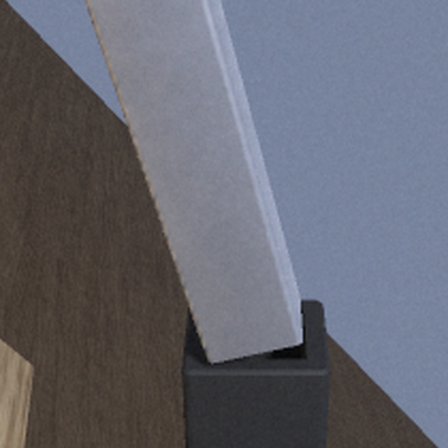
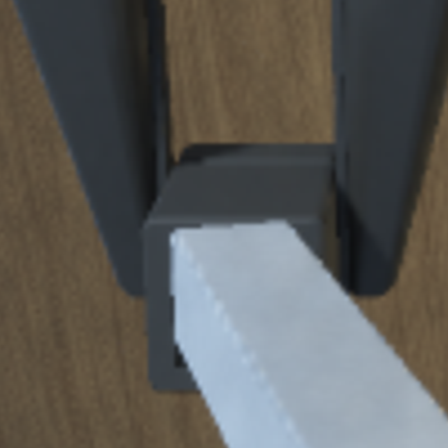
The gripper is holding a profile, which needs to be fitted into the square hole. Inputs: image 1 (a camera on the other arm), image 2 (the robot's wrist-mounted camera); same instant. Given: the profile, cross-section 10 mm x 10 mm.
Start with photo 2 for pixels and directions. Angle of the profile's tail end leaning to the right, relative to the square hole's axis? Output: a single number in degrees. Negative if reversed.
+13
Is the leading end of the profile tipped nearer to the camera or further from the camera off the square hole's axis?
further
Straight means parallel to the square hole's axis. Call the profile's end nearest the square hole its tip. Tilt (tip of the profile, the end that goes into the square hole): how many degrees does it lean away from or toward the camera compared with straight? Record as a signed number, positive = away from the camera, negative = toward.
5°
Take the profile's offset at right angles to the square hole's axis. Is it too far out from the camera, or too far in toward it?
Too far in toward the camera, 2.5 mm.
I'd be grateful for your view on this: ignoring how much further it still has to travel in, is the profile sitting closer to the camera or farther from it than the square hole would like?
closer
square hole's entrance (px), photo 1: (256, 332)
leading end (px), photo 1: (255, 327)
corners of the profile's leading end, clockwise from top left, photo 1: (210, 313), (299, 293), (303, 343), (207, 364)
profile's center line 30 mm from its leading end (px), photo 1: (170, 48)
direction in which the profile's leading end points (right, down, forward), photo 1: [0.25, 0.79, 0.56]
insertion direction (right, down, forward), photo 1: [0.00, 0.83, 0.56]
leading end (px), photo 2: (233, 284)
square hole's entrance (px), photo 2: (235, 307)
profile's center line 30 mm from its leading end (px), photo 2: (303, 392)
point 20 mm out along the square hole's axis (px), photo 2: (212, 382)
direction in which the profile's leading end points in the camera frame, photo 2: [-0.24, -0.26, 0.94]
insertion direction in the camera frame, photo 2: [0.01, -0.28, 0.96]
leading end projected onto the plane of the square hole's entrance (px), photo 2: (236, 276)
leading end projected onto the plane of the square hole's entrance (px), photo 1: (255, 346)
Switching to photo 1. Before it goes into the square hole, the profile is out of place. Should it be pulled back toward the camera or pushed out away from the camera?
Pushed out
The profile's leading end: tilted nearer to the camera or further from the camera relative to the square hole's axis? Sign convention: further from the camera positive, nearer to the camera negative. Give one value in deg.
+1
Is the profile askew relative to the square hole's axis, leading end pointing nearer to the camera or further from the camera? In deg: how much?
further, 1°
